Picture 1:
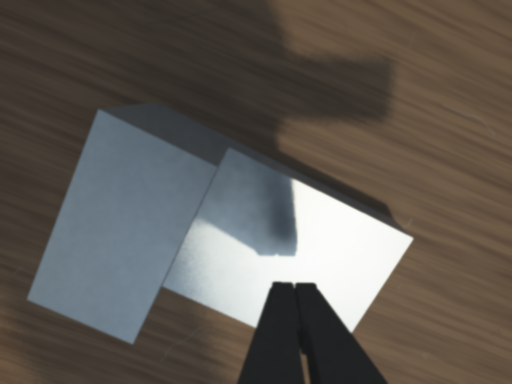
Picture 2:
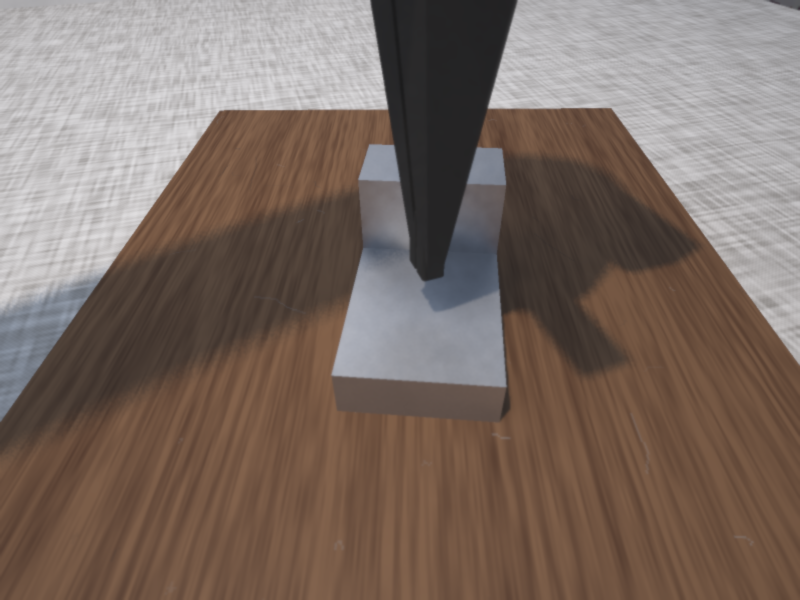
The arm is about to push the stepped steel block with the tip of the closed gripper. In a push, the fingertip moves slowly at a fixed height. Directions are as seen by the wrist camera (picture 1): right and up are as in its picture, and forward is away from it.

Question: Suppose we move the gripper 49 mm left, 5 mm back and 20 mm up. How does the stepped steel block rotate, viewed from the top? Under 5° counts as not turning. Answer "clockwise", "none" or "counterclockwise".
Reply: none

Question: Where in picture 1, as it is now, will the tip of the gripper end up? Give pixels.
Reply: (107, 222)
